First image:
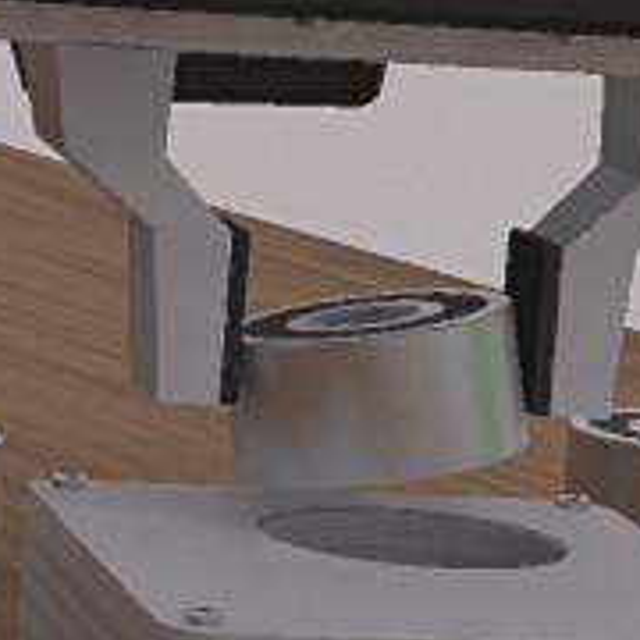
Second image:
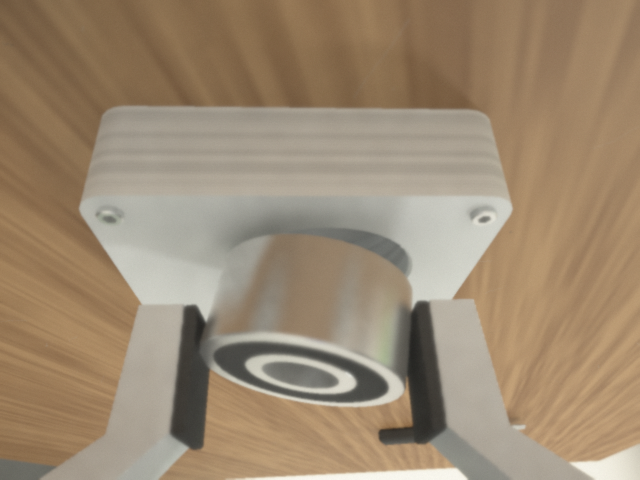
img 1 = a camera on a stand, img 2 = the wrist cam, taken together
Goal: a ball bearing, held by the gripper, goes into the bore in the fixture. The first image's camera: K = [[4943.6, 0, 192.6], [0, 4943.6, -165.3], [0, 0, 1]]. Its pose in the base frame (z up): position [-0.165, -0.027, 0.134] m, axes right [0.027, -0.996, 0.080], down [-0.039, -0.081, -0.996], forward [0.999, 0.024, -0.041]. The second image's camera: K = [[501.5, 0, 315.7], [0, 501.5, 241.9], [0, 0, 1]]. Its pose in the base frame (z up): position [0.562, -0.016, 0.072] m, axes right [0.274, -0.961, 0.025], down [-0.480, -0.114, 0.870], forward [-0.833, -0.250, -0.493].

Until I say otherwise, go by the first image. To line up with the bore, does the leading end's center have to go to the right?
Yes
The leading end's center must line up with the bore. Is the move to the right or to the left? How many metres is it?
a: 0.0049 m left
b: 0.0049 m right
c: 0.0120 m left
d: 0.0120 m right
b
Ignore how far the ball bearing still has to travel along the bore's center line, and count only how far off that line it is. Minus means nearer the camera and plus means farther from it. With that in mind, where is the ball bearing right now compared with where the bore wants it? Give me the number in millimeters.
+9.9 mm
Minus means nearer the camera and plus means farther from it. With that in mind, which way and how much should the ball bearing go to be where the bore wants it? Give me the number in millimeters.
-9.9 mm
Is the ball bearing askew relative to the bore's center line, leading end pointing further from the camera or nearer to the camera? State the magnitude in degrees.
Further, 1.3 degrees
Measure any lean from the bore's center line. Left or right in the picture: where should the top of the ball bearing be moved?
Right
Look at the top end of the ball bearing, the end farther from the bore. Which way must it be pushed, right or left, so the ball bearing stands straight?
Right
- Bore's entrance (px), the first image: [413, 536]
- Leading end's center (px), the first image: [381, 456]
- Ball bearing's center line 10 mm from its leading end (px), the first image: [372, 380]
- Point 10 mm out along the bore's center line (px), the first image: [419, 459]
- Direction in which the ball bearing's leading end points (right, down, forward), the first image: [0.12, 0.99, 0.05]
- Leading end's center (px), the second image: [317, 286]
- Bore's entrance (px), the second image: [323, 273]
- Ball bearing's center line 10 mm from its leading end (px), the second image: [308, 332]
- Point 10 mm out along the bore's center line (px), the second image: [324, 314]
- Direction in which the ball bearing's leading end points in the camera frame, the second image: [0.17, -0.84, 0.52]
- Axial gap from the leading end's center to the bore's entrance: 0.0083 m
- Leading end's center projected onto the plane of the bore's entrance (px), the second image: [316, 250]
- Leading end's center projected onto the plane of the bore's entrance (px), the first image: [376, 519]
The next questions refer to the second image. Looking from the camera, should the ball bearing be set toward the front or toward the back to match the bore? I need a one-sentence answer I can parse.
It should be set toward the back.
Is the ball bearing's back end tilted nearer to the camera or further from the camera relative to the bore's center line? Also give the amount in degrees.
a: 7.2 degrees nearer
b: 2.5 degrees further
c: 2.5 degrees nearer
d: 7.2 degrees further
c
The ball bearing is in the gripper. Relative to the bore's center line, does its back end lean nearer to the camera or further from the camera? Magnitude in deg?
Nearer, 2.5 degrees
